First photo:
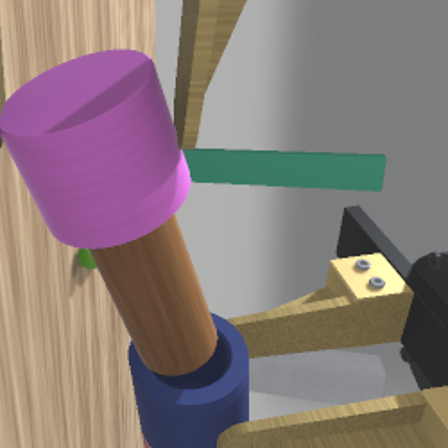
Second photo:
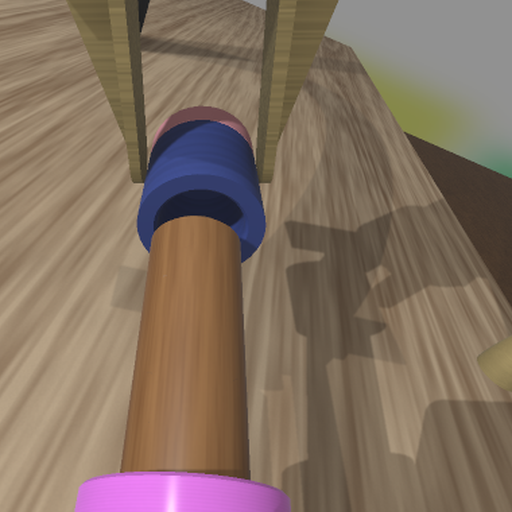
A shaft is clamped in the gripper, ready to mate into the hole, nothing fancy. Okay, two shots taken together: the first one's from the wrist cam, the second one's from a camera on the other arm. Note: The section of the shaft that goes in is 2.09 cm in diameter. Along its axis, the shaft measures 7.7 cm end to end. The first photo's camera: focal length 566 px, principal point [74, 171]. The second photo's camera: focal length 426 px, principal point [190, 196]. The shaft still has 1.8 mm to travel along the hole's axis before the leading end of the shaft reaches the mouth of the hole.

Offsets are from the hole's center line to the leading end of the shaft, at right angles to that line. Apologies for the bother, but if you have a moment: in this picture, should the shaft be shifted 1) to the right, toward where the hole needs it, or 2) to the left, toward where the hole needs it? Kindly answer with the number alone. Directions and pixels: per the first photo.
1
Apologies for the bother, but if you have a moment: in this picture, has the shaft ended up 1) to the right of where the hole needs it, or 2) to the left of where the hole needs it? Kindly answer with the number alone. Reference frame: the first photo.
2
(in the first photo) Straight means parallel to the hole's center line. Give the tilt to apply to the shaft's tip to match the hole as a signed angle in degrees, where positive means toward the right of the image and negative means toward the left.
-11°
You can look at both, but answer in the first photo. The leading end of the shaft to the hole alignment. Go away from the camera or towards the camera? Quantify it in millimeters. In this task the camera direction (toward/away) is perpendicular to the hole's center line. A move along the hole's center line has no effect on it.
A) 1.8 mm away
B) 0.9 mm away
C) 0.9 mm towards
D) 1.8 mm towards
C
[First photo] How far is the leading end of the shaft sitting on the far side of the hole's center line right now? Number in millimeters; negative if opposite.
0.9
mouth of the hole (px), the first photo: [186, 352]
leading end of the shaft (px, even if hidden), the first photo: [178, 345]
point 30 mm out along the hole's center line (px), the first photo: [178, 266]
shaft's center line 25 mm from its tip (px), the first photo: [151, 278]
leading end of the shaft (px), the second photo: [196, 238]
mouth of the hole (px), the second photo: [201, 228]
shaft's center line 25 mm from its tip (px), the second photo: [191, 339]
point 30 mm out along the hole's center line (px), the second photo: [199, 334]
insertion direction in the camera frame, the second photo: [0.03, -0.58, 0.81]
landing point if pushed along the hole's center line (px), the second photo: [196, 233]
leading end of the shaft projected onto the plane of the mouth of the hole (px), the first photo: [179, 350]
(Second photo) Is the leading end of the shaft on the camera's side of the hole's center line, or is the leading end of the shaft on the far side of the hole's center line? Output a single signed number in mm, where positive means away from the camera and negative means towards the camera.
1.7
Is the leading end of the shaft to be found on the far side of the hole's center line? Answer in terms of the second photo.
yes
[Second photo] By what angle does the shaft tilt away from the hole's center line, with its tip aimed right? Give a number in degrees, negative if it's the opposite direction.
1
